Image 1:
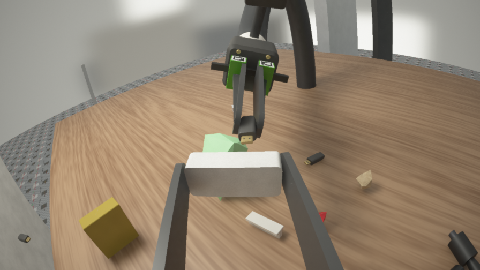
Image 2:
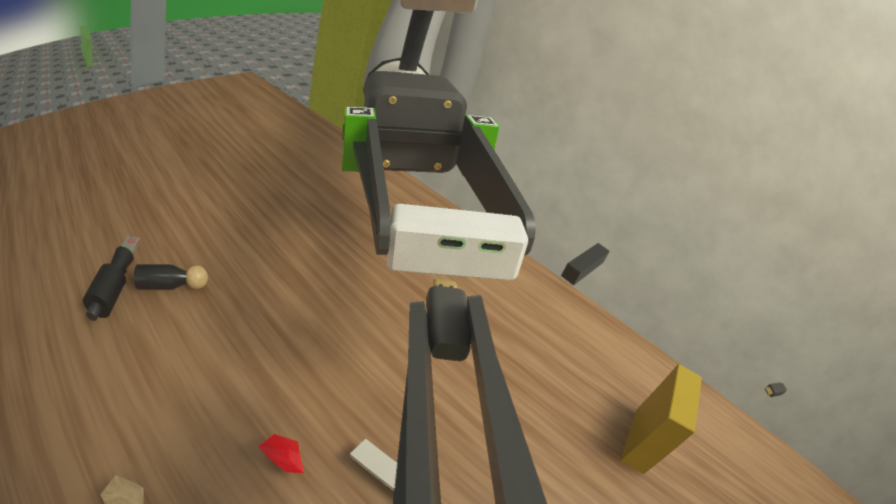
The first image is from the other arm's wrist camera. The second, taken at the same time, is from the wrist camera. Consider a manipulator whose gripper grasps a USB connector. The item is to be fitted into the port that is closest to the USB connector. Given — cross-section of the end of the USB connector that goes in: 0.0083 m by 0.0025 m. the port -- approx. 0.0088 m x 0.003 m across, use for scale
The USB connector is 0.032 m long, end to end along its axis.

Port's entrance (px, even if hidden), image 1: x=240, y=157
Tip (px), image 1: x=246, y=142
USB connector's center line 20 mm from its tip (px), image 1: x=247, y=127
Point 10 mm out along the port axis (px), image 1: x=241, y=147
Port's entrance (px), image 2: x=451, y=243
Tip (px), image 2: x=444, y=282
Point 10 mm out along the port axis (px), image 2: x=453, y=258
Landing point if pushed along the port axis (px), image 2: x=441, y=249
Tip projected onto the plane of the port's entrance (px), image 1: x=245, y=161

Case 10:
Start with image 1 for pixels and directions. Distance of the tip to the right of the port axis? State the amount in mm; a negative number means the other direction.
4

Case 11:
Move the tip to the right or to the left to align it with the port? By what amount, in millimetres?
Left, 4 mm

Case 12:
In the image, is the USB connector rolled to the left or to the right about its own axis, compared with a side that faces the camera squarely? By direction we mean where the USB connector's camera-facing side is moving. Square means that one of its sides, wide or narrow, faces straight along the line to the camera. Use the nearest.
Left

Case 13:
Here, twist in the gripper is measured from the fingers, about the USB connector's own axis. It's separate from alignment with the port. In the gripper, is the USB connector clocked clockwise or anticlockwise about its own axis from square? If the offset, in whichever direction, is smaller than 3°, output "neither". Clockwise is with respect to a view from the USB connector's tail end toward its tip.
Clockwise

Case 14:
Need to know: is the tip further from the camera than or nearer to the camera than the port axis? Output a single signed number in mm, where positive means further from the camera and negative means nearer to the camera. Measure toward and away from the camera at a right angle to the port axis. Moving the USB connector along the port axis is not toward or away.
3
